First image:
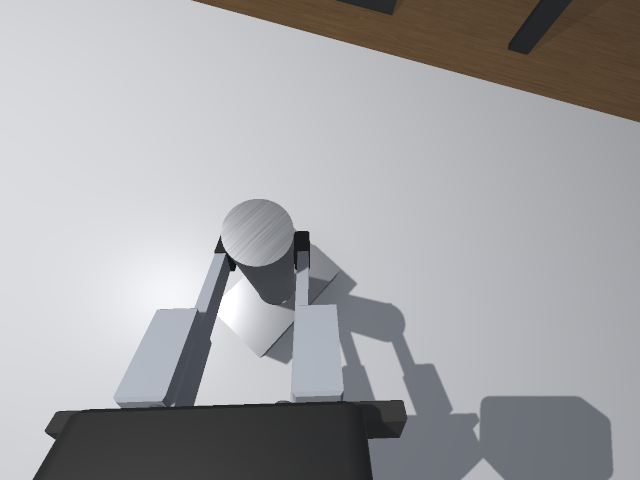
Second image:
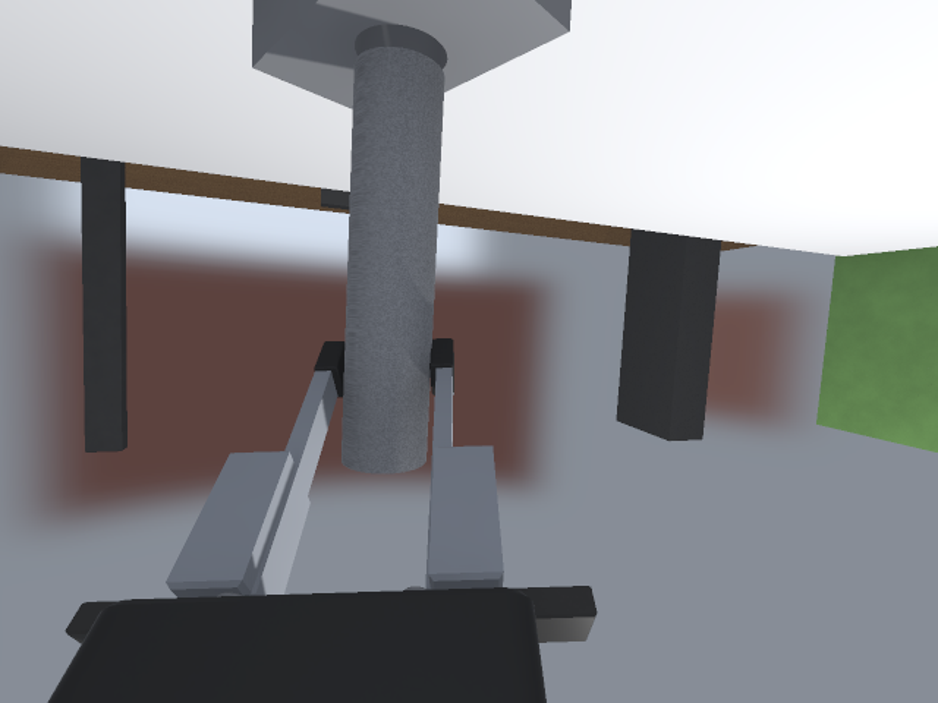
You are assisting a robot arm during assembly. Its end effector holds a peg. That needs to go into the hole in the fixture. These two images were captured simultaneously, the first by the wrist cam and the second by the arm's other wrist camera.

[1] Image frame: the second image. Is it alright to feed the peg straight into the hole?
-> Yes. It's lined up and straight, so push it straight in.
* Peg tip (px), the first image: [275, 285]
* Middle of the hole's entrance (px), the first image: [275, 286]
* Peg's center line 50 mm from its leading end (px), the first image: [271, 273]
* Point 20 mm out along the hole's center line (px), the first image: [274, 282]
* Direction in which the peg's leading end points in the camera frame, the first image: [-0.08, 0.31, 0.95]
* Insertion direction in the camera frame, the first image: [-0.08, 0.31, 0.95]
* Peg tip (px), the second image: [400, 73]
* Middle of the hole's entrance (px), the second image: [401, 54]
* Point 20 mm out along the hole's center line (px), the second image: [399, 115]
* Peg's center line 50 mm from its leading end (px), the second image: [394, 223]
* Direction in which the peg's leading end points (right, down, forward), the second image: [0.05, -1.00, -0.08]
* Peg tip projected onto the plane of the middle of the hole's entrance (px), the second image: [400, 54]
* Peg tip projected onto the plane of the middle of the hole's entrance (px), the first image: [276, 286]
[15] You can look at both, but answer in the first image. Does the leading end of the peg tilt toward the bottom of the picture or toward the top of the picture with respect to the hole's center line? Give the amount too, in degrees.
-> 0°
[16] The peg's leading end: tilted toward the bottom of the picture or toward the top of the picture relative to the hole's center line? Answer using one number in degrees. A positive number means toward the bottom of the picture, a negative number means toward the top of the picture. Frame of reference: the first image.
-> 0
